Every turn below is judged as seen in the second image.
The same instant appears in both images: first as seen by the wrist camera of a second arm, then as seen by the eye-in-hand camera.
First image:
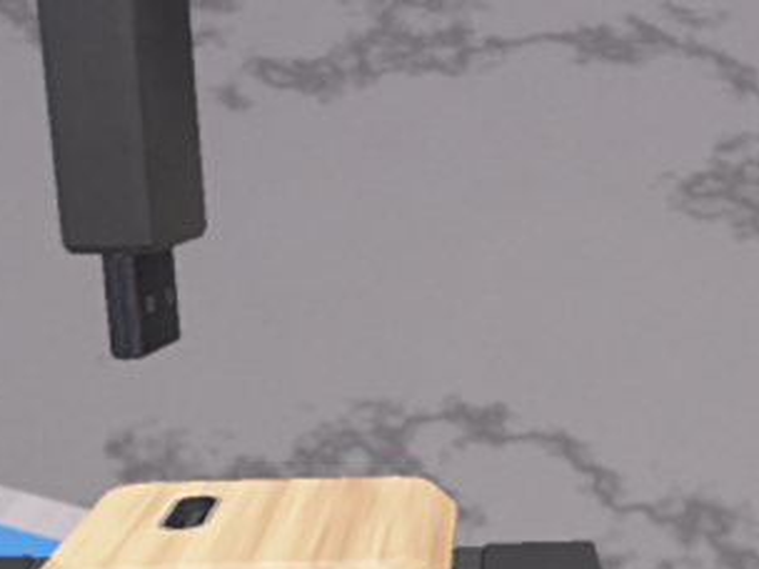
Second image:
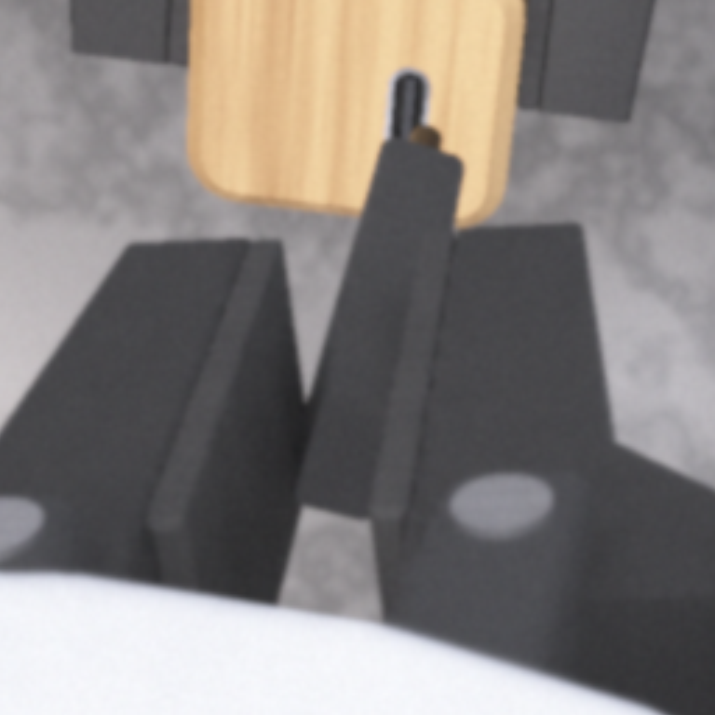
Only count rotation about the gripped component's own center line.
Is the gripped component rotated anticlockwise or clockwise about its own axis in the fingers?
clockwise
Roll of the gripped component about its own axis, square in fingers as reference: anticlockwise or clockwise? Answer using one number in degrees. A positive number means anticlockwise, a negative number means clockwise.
-20
